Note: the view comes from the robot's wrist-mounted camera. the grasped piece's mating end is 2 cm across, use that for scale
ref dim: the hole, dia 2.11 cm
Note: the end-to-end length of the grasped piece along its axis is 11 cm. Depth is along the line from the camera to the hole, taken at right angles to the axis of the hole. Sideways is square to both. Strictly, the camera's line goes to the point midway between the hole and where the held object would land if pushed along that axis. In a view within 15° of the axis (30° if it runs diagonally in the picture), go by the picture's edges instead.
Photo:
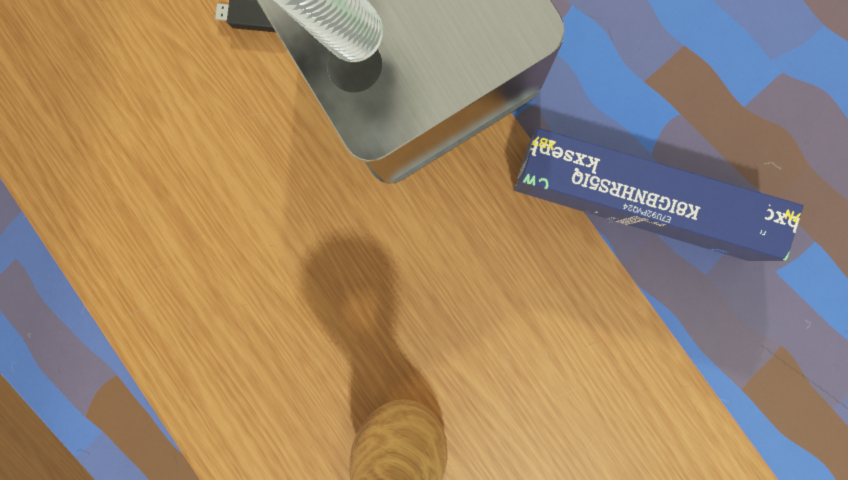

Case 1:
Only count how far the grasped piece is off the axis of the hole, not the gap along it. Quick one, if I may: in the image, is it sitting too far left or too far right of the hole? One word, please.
right
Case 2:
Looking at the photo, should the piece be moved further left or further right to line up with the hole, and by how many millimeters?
Further left, 5 mm
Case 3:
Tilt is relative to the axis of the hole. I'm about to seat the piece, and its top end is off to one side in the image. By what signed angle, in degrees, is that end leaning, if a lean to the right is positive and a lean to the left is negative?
-8°
